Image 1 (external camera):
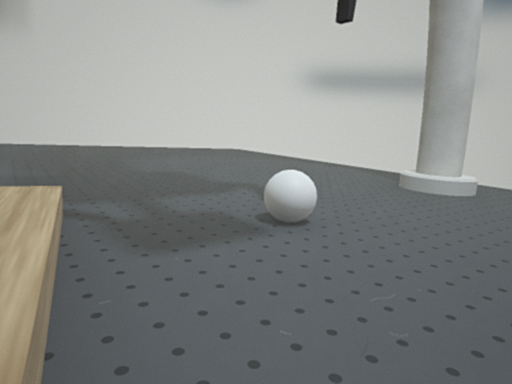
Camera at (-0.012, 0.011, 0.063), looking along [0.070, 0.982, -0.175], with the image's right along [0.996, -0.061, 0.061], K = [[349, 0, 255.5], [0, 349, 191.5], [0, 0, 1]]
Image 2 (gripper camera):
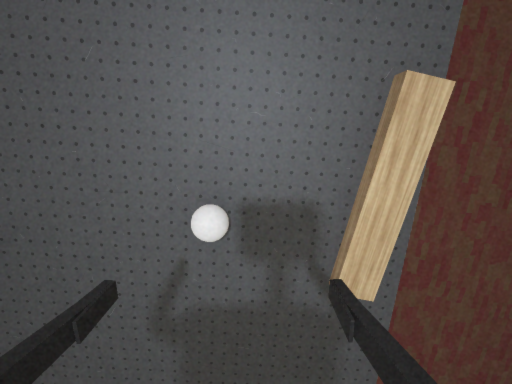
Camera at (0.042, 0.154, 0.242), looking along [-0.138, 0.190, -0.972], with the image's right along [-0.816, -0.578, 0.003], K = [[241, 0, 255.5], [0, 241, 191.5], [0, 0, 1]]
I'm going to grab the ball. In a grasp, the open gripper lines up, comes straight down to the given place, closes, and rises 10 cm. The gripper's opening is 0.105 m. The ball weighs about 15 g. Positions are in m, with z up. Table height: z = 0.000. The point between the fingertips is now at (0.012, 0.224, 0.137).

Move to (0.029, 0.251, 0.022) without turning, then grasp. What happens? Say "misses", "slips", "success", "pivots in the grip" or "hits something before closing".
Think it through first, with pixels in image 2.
Open fingertips: (154, 225) and (262, 225)
Their height above the table: 0.022 m
Way in: clear.
The fingers overlap it by 0.015 m from their tips.
Width at the pads: 0.034 m
Once gripped, the pads press on it about 10° from head-on.
Weight: about 15 g
Center of mass: (210, 222), 0.001 m horizontally from the middle of where it's gripped
The pads can hold that.
Answer: success

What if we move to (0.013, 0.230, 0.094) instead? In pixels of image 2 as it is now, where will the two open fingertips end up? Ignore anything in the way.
(147, 255) and (302, 254)

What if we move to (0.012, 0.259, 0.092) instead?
(129, 284) and (278, 283)

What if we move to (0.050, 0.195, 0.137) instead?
(72, 200) and (304, 199)

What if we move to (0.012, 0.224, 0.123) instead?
(131, 273) and (321, 272)

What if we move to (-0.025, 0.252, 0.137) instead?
(153, 361) and (348, 360)

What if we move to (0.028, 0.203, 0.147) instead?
(93, 249) and (338, 248)

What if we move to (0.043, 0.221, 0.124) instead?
(79, 240) and (279, 239)

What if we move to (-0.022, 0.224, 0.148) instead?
(167, 340) and (390, 339)
